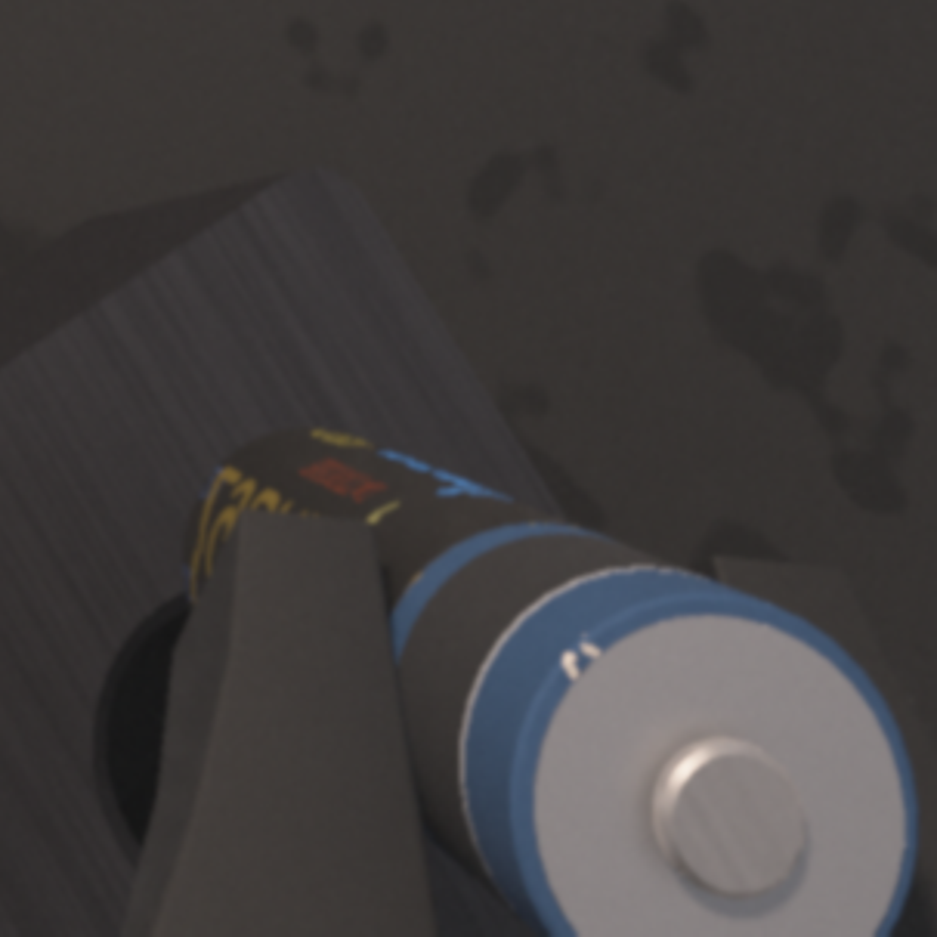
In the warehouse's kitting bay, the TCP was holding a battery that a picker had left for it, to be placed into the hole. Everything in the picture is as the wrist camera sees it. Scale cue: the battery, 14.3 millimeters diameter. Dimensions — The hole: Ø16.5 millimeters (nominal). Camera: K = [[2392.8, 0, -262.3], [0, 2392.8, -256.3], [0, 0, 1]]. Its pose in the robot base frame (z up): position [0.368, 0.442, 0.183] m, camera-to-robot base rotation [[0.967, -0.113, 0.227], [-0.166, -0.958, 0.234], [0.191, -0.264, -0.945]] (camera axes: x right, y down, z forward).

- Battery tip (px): (309, 560)
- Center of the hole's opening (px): (247, 750)
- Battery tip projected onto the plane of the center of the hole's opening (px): (219, 548)

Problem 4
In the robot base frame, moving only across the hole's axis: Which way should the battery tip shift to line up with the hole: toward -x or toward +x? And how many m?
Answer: -x, 0.001 m

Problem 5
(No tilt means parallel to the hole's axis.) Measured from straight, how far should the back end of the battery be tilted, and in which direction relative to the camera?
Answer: 7°, away from the camera

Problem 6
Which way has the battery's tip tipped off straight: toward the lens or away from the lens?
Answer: Away from the lens, by 7°.

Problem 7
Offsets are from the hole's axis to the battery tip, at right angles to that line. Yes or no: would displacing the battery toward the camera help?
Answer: No

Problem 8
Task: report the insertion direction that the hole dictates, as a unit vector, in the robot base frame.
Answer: [0.00, 0.00, -1.00]

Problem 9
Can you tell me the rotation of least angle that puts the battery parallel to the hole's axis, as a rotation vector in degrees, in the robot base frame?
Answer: [-5, 9, 0]

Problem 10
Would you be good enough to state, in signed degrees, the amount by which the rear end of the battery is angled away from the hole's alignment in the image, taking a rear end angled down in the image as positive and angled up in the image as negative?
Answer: +8°

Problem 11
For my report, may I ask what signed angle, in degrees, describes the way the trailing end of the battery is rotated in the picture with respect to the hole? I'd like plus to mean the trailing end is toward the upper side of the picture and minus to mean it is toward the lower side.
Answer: -8°

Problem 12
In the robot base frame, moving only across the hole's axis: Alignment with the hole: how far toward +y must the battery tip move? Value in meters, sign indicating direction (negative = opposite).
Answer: -0.011

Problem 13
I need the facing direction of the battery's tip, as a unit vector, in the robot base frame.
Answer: [0.16, 0.08, -0.98]
